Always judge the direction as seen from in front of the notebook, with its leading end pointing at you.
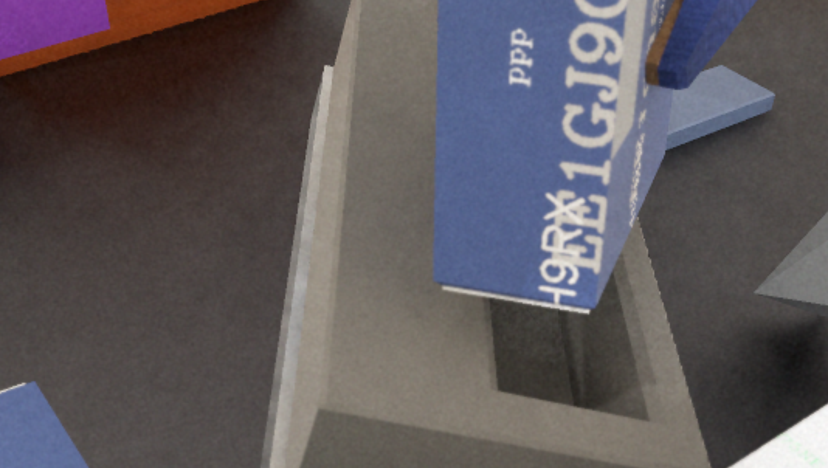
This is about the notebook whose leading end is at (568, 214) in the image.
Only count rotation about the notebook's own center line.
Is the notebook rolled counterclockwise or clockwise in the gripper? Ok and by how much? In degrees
12° clockwise
